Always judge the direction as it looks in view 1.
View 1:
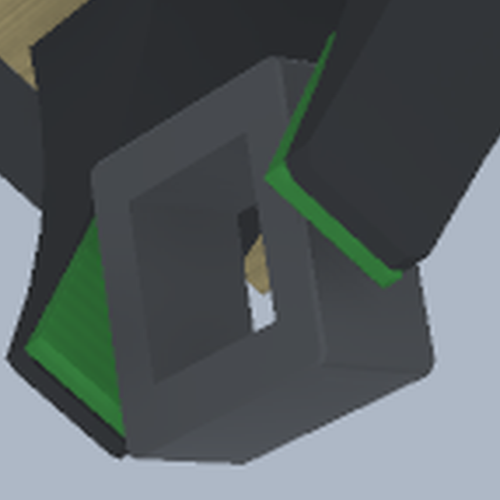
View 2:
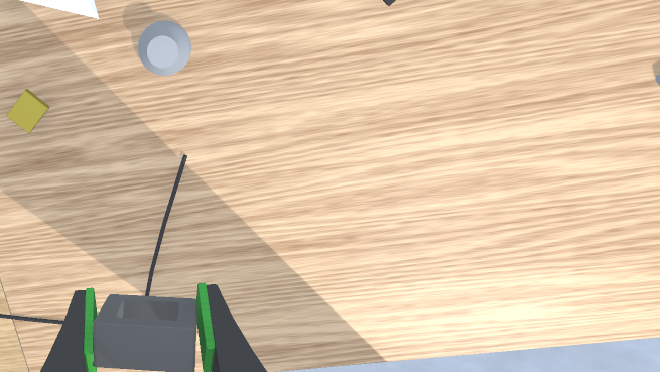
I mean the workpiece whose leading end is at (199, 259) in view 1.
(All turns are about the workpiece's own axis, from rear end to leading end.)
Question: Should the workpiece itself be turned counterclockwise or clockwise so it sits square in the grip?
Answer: counterclockwise
